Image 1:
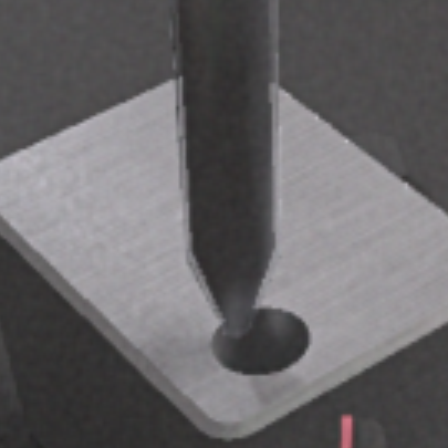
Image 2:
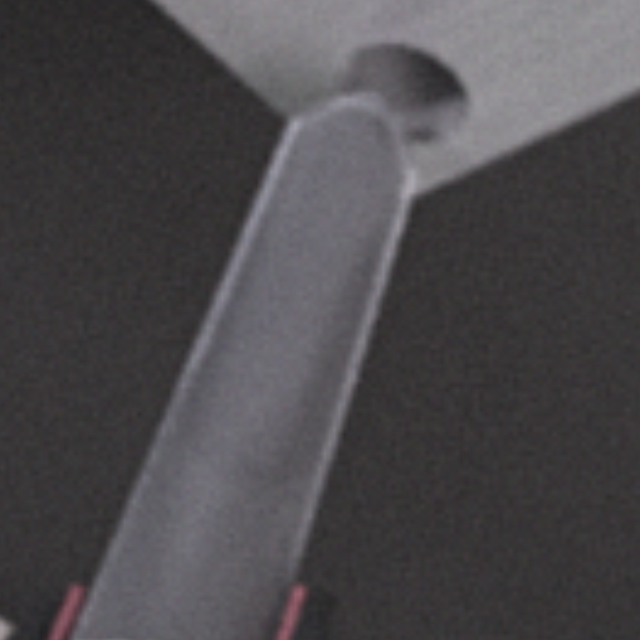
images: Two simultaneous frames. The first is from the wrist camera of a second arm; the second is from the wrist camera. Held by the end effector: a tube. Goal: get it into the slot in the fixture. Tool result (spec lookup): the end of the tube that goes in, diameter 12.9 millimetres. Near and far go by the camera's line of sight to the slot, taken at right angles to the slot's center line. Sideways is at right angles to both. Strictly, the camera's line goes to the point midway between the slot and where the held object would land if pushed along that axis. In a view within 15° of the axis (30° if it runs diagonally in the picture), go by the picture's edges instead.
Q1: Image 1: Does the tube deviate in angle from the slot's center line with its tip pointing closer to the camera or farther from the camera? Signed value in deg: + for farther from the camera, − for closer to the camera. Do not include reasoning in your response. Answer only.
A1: -13
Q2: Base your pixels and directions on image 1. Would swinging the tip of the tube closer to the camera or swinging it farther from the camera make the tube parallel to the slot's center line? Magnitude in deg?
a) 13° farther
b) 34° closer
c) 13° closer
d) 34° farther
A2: a
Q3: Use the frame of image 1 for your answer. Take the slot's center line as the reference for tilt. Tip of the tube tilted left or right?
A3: Left
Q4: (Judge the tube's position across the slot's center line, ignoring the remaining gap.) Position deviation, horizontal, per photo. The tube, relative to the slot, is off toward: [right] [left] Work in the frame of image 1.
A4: Left
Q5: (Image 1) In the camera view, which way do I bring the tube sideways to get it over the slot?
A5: To the right
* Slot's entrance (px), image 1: (260, 340)
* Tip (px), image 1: (236, 331)
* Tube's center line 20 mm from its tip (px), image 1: (230, 193)
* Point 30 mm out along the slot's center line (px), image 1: (236, 161)
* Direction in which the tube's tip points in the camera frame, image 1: [-0.01, 0.84, 0.54]
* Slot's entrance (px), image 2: (404, 94)
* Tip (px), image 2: (370, 105)
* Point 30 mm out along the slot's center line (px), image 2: (339, 313)
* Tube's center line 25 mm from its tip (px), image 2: (322, 238)
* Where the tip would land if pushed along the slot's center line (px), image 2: (374, 91)
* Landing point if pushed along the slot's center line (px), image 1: (237, 342)
